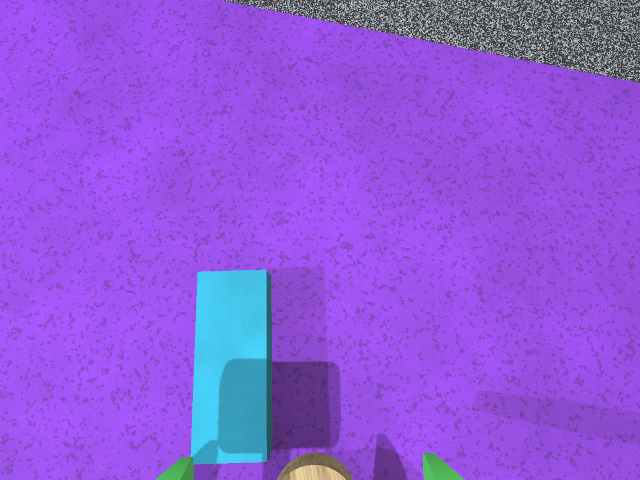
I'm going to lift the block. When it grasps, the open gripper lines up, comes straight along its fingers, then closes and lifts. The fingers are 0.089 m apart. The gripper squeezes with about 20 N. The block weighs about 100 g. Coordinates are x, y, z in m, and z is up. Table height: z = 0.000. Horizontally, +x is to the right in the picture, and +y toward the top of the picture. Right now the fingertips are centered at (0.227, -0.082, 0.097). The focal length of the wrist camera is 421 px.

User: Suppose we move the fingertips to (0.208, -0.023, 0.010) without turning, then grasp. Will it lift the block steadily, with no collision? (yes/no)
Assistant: no

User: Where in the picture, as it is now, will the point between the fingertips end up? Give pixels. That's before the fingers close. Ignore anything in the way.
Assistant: (283, 321)

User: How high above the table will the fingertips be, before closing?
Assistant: 0.010 m
